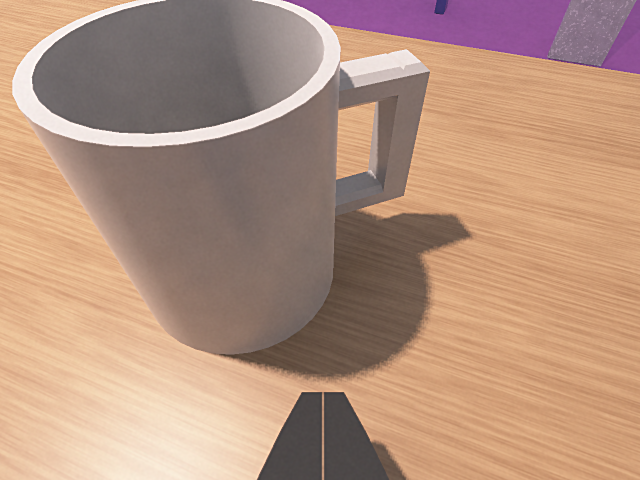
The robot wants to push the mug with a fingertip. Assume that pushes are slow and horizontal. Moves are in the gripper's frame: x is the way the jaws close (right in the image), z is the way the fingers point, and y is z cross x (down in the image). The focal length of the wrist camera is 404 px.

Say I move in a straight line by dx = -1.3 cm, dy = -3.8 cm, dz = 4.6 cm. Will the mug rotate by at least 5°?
Yes
